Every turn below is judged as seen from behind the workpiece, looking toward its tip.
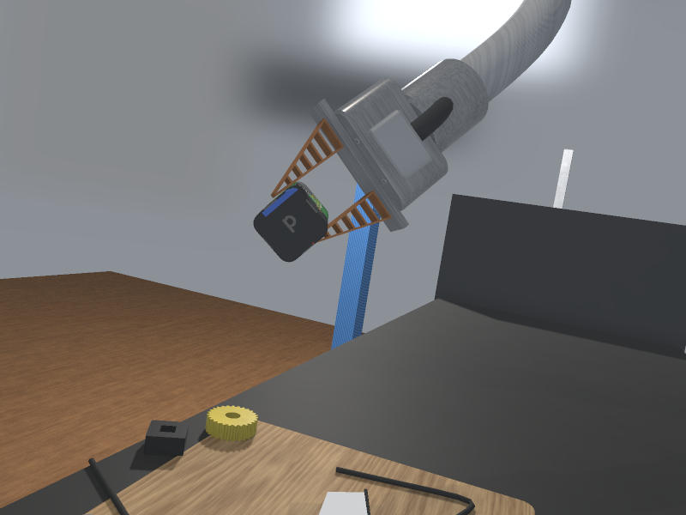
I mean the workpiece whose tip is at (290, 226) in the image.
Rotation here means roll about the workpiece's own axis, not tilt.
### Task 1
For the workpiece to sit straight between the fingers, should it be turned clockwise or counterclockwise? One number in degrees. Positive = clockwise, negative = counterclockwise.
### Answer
-5

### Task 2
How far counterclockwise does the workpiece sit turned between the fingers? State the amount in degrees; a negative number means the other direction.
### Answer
-5

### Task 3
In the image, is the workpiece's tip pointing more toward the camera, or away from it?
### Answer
toward
